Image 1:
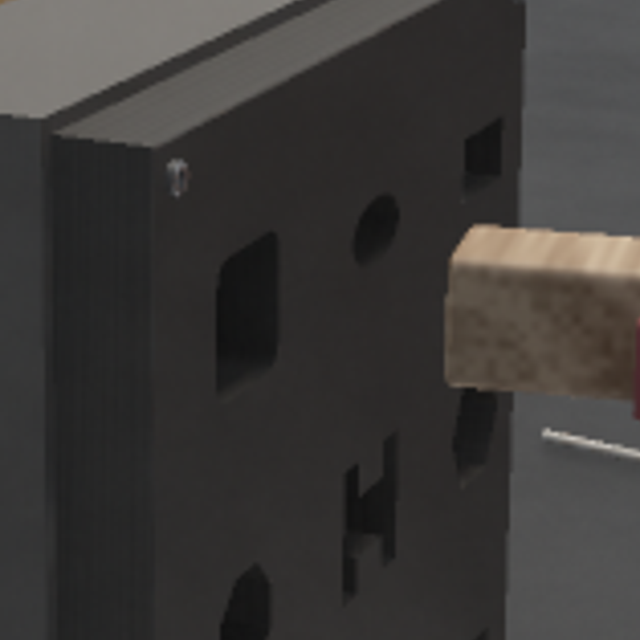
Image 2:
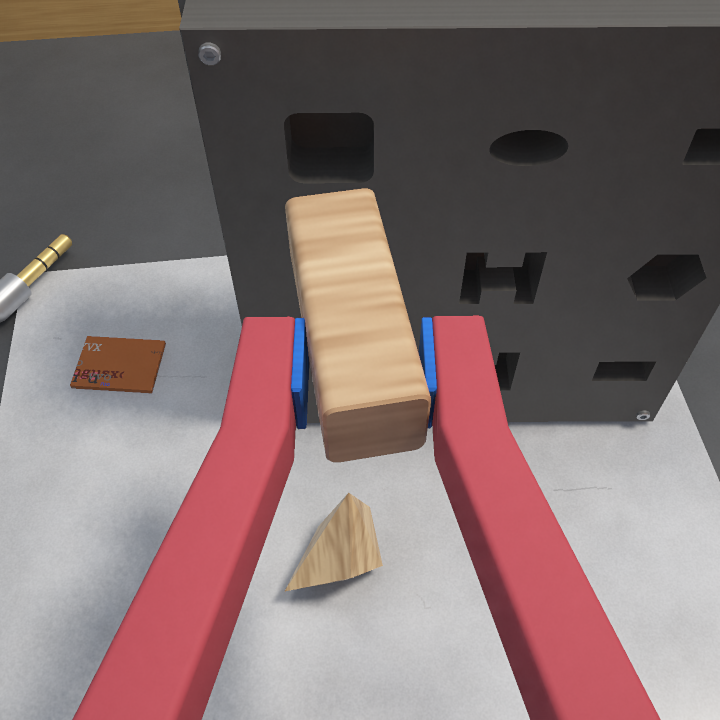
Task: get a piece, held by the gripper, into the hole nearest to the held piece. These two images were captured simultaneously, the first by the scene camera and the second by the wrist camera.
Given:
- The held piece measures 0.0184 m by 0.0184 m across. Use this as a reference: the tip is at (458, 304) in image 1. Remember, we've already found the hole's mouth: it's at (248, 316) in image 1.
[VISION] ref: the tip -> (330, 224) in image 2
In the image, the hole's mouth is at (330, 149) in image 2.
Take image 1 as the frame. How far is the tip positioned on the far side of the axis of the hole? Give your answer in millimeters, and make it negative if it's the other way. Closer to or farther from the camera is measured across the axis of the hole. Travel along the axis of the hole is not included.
-1
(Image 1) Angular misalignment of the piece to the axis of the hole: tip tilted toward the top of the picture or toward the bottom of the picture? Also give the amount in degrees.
Down, 3°
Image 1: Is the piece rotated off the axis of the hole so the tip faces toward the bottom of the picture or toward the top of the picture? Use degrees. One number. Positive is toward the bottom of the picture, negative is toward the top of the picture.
3
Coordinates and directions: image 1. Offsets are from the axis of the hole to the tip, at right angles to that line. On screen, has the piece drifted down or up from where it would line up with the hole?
Up
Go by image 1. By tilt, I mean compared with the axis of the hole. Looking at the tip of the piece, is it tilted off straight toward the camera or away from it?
Toward
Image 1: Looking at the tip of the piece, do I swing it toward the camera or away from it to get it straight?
Away
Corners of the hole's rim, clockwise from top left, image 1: (217, 264), (279, 225), (278, 365), (216, 410)
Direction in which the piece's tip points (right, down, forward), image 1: [-0.98, -0.08, 0.20]
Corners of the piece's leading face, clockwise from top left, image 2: (286, 198), (371, 187), (371, 247), (293, 257)
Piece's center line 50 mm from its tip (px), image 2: (375, 425)
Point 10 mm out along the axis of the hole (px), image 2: (329, 177)
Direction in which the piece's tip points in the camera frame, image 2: [-0.18, -0.80, 0.57]
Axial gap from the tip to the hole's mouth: 31 mm
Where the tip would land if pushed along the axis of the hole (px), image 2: (333, 130)
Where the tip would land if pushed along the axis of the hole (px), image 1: (251, 275)
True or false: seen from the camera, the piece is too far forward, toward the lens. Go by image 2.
True
